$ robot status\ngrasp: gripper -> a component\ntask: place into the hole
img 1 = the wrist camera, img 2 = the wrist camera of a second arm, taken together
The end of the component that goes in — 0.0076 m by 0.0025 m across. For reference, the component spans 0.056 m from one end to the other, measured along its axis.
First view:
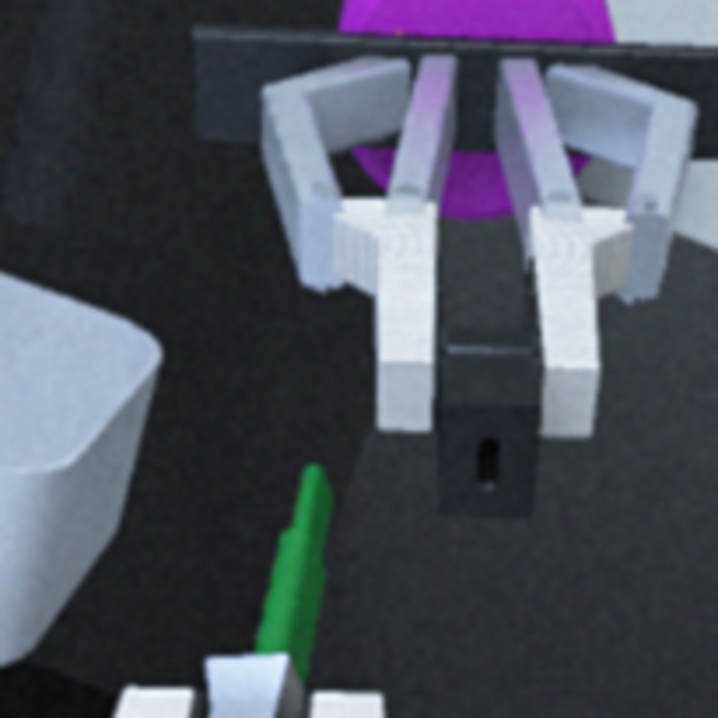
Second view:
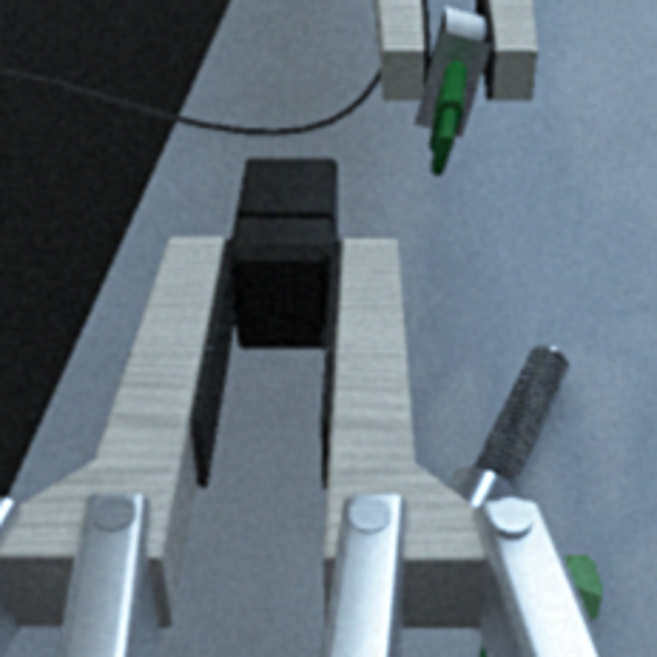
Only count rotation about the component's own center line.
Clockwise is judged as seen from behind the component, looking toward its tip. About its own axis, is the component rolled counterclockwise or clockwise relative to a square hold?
counterclockwise

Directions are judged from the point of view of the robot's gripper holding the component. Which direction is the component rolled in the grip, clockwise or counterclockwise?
counterclockwise

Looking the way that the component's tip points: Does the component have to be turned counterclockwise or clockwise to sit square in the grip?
clockwise
